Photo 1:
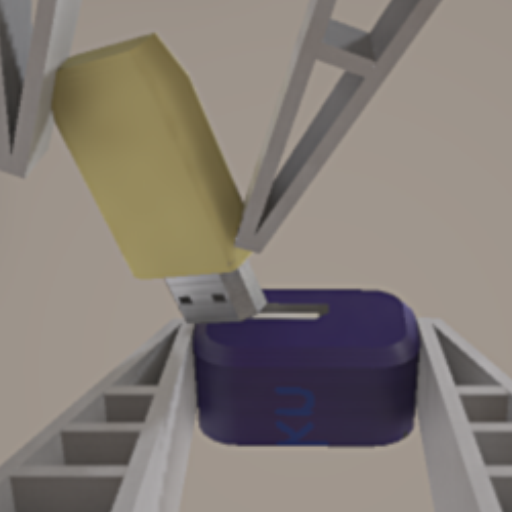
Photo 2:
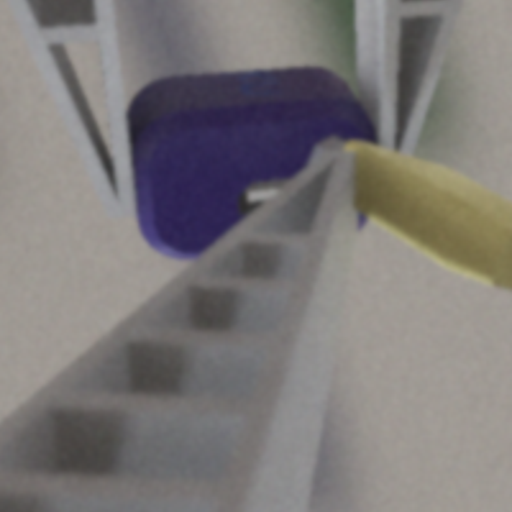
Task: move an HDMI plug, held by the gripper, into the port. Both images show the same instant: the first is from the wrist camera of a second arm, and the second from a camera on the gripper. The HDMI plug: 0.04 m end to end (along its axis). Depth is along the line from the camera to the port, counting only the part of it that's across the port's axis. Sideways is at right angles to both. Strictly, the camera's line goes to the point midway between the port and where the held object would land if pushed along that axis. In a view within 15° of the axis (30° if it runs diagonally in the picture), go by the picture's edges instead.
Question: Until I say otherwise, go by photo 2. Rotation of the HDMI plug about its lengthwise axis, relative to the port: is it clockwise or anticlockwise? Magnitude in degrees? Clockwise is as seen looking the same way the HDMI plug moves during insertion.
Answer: Clockwise, 26.6°

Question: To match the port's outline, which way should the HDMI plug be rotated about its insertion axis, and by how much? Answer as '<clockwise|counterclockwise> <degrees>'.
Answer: counterclockwise 26.6

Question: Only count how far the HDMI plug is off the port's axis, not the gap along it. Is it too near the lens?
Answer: Yes

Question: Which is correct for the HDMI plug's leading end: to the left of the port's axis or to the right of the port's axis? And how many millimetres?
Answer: Right, 10.1 mm

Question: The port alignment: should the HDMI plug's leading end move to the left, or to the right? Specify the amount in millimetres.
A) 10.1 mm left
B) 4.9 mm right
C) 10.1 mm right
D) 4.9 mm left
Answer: A

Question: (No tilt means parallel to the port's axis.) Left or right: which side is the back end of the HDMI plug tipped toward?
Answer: Right

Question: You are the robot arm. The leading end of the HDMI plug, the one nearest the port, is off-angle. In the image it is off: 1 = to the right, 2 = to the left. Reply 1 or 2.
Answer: 2
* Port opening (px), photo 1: [282, 310]
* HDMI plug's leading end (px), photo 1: [221, 314]
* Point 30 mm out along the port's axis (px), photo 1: [278, 115]
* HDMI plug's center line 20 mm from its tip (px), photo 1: [164, 193]
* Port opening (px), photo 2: [289, 194]
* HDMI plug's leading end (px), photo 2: [353, 158]
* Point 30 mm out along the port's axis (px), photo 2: [336, 300]
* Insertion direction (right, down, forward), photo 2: [-0.31, -0.42, 0.85]
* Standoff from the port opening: 2.2 mm
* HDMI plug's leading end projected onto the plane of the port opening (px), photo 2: [350, 152]
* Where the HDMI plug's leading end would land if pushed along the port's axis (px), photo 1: [222, 328]

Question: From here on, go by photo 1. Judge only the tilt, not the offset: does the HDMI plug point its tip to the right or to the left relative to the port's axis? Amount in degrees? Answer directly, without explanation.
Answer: Right, 19.9°
